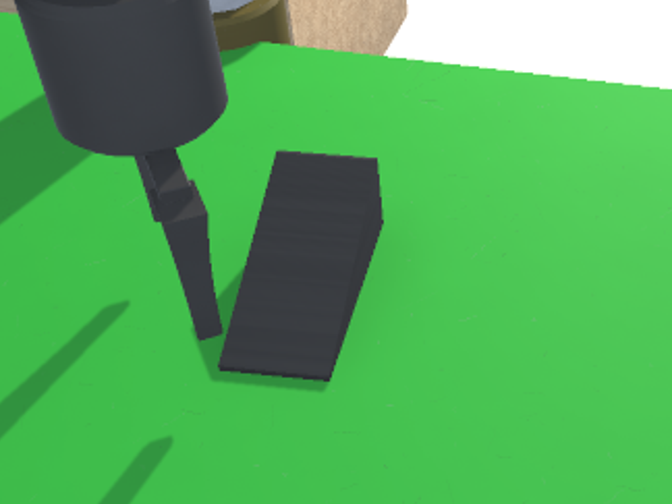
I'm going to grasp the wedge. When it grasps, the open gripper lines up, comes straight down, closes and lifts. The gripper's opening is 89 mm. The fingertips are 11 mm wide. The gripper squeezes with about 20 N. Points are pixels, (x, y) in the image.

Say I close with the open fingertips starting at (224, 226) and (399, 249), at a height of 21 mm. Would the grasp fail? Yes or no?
No
